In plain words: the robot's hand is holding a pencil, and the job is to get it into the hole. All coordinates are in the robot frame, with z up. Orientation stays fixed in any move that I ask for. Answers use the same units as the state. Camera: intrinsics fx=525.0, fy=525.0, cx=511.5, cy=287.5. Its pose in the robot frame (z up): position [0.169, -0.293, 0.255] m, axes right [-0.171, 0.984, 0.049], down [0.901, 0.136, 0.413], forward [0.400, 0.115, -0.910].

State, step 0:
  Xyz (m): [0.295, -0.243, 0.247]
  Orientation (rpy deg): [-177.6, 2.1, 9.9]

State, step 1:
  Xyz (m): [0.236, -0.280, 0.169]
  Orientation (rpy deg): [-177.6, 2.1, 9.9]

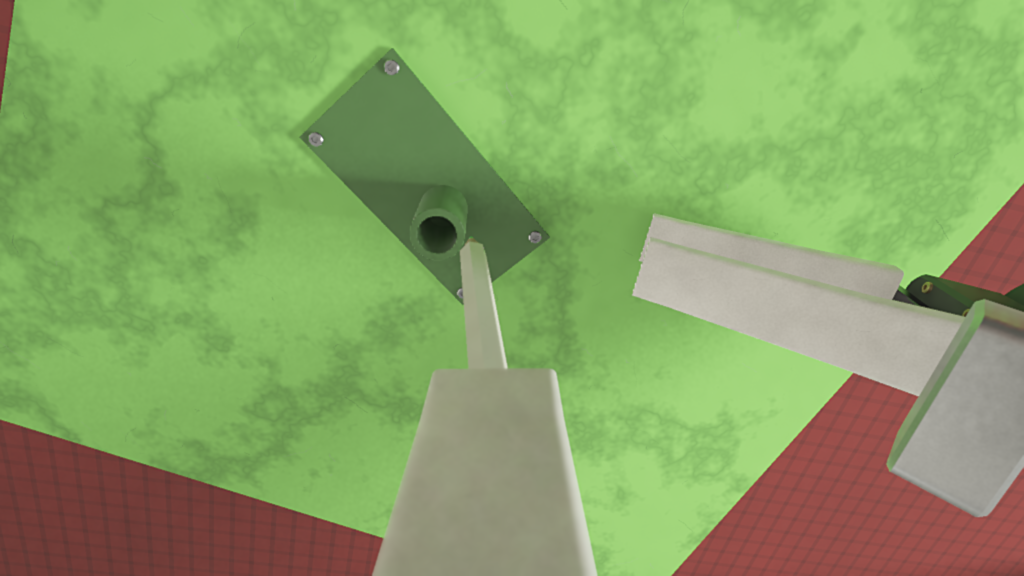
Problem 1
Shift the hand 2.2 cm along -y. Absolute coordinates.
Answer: [0.236, -0.302, 0.169]
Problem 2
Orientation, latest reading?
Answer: [-177.6, 2.1, 9.9]
